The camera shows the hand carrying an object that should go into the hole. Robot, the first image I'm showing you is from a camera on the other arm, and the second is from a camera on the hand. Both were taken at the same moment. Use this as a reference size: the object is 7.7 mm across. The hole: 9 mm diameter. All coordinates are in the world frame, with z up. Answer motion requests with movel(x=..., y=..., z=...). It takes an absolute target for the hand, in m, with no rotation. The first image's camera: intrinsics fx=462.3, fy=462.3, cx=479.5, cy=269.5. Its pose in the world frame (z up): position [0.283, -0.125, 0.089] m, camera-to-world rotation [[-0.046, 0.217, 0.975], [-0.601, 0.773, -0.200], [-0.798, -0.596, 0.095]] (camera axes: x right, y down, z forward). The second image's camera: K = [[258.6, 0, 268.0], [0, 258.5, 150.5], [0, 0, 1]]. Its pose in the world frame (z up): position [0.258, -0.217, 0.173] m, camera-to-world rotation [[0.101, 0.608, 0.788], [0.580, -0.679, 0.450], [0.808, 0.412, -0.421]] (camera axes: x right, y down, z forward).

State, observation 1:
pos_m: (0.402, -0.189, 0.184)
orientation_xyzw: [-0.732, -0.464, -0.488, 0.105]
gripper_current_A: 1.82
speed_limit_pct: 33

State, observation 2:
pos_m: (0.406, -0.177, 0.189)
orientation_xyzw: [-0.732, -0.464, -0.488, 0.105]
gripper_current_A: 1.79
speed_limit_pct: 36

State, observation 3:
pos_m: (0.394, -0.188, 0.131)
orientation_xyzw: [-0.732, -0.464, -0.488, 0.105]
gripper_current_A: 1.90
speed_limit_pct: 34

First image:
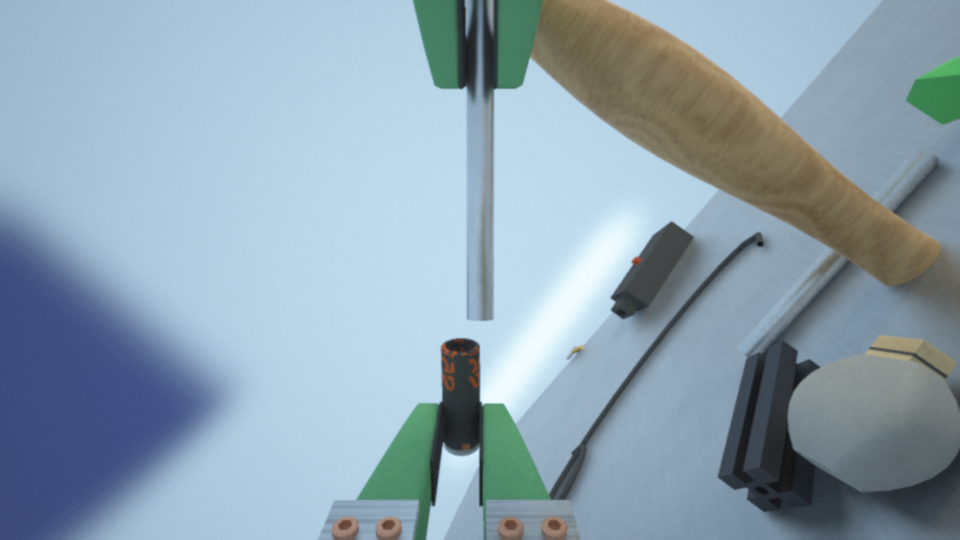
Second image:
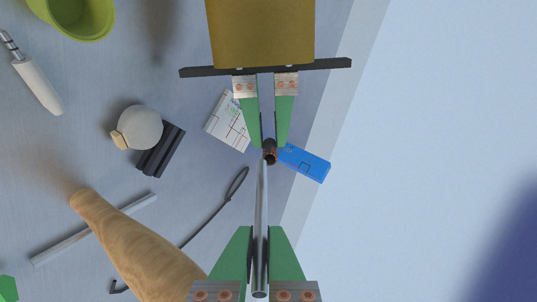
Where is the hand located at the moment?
(0.394, -0.188, 0.131)
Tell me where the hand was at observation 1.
(0.402, -0.189, 0.184)
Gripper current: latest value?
1.90 A
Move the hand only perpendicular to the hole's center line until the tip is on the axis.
movel(x=0.396, y=-0.185, z=0.136)
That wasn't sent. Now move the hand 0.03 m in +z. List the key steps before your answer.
Now at (0.394, -0.188, 0.131)
Move by (0.000, 0.000, 0.030)
x: 0.394 + 0.000 = 0.394
y: -0.188 + 0.000 = -0.188
z: 0.131 + 0.030 = 0.161
Final answer: movel(x=0.394, y=-0.188, z=0.161)
